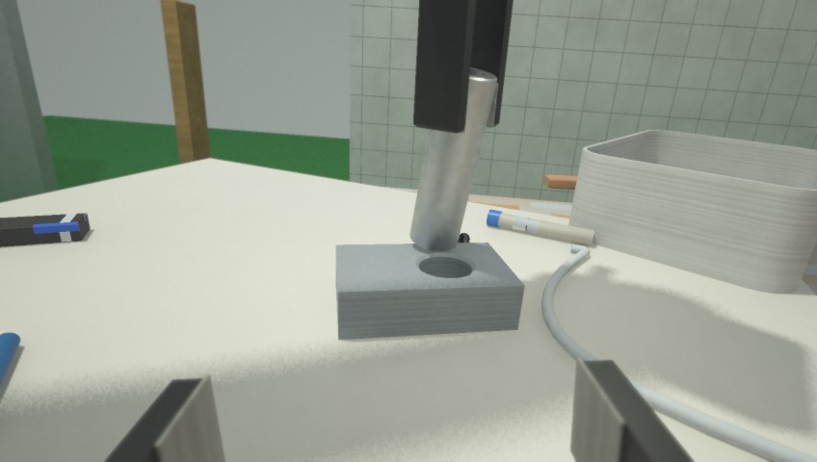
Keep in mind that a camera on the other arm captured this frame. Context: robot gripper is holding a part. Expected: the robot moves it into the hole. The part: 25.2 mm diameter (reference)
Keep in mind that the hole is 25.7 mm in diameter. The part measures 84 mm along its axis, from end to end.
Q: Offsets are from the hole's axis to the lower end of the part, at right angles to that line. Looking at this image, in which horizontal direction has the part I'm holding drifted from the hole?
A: To the left.

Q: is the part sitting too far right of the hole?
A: no

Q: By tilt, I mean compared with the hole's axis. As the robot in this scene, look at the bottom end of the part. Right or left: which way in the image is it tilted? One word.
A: left

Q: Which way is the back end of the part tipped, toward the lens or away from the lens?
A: Toward the lens

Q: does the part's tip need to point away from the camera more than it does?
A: no

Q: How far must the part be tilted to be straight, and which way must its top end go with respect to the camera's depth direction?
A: 8 degrees, top end away from the camera

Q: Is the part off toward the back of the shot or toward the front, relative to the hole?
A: Toward the back
